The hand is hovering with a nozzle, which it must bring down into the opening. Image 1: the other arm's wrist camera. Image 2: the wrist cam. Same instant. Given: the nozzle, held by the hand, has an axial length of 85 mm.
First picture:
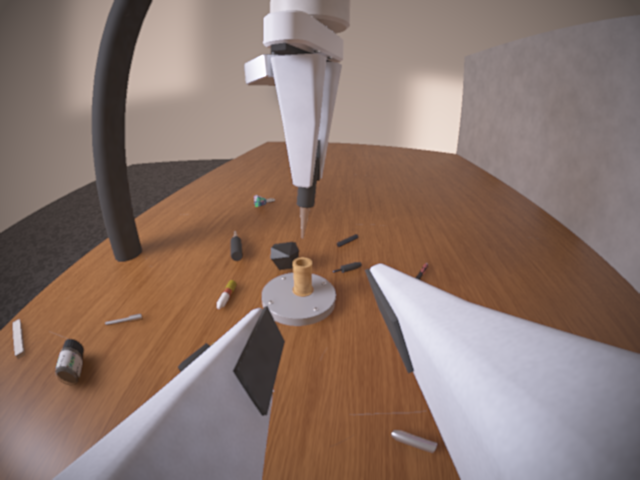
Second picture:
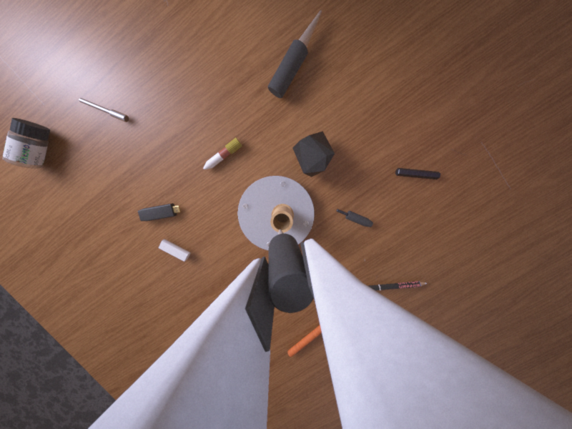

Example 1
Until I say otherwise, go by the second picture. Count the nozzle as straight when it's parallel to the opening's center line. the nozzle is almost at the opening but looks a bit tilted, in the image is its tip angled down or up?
its tip is angled up.

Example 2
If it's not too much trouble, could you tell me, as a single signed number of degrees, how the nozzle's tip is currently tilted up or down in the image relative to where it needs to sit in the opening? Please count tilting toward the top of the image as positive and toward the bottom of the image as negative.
+1.8°

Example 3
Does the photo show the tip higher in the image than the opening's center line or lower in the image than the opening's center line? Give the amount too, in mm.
Lower, 1 mm

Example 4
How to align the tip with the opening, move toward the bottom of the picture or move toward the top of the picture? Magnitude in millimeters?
Up, 1 mm
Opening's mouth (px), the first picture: [302, 262]
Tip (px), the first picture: [302, 238]
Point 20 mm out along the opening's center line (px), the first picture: [302, 246]
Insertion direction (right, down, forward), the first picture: [-0.02, 0.89, 0.46]
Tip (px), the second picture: [280, 230]
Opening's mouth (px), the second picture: [281, 221]
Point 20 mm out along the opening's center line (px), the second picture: [280, 226]
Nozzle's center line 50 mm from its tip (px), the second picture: [285, 256]
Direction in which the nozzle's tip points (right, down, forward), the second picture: [-0.08, -0.20, 0.98]
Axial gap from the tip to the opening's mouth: 30 mm
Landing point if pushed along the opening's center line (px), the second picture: [281, 222]
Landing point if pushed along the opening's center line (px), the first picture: [303, 262]

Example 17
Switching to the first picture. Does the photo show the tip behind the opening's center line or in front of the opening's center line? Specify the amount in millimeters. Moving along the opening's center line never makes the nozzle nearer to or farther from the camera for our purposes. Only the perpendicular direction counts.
In front, 1 mm
